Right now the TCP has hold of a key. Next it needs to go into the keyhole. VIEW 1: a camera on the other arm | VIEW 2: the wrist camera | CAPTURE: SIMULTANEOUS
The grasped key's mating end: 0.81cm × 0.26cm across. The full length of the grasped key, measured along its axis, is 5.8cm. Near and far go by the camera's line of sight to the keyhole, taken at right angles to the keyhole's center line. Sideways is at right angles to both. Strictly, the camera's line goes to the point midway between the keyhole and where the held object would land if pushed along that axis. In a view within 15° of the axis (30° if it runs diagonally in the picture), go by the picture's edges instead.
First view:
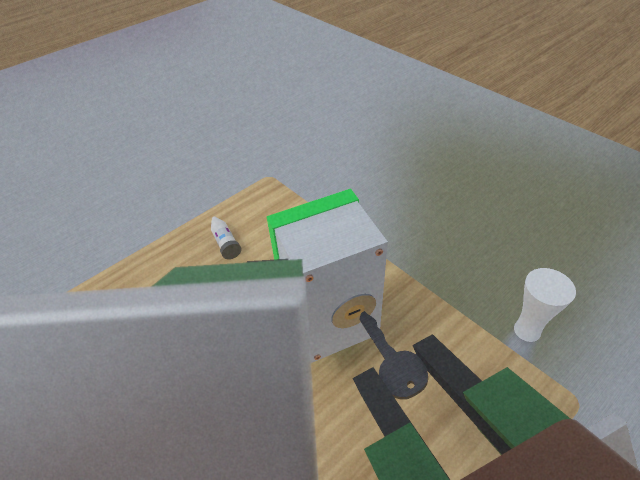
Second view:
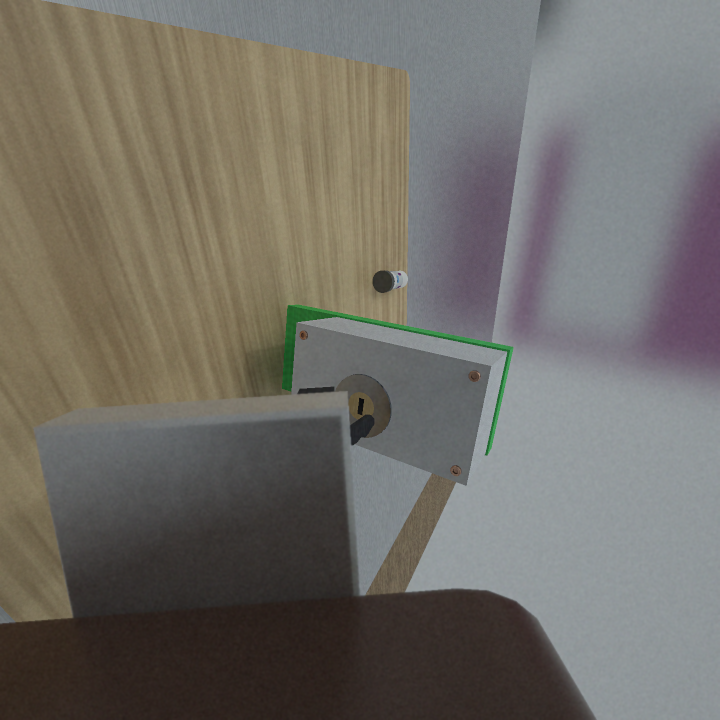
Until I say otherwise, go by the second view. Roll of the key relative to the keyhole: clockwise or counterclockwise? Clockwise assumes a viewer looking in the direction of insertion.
counterclockwise
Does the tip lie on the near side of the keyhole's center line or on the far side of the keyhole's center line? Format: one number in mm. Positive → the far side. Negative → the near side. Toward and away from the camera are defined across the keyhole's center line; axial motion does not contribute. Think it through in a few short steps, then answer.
The second view: tip at (372, 421), keyhole at (360, 406)
The first view: tip at (363, 313), keyhole at (354, 312)
Let g be the gap along the axis, d the offset away from the second view's camera, and s the offset downward in the second view
s ≈ 8.3 mm
In the second view it looks -1.3 mm out along the axis: 0.56 g + 0.83 d - 0.03 s = -1.3
In the first view it looks 3.0 mm out along the axis: 0.87 g + 0.45 d - 0.22 s = 3.0
Solving: g = 9.5 mm, d = -7.7 mm
Final answer: -7.7
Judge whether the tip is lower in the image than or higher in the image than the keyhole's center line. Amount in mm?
lower, 8.3 mm
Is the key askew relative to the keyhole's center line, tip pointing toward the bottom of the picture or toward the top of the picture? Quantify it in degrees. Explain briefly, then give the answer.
Tip at (372, 421)
10 mm back along its center line: (361, 428)
If it were straight, that would be at (361, 428)
The difference has a component of 0.9 px toward the bottom of the picture
At about 2.4 px/mm, that's 0.9 / 2.4 = 0.4 mm
Its tail end leans asin(0.4 / 10) = 2° that way, so its tip points toward the top of the picture
Final answer: up, 2°
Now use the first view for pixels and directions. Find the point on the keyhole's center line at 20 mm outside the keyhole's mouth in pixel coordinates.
(369, 337)
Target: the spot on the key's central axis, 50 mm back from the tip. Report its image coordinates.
(408, 381)
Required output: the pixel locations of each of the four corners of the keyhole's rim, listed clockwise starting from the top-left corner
(348, 313), (360, 308), (360, 311), (348, 315)
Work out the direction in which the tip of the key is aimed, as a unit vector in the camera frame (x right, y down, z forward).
[-0.42, -0.63, 0.65]
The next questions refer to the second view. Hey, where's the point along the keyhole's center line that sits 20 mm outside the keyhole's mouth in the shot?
(338, 418)
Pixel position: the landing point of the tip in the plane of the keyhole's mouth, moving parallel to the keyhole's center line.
(381, 415)
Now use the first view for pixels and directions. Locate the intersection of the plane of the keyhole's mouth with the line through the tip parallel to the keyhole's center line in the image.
(356, 301)
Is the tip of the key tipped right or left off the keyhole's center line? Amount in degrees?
left, 2°
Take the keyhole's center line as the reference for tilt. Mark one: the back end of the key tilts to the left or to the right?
right
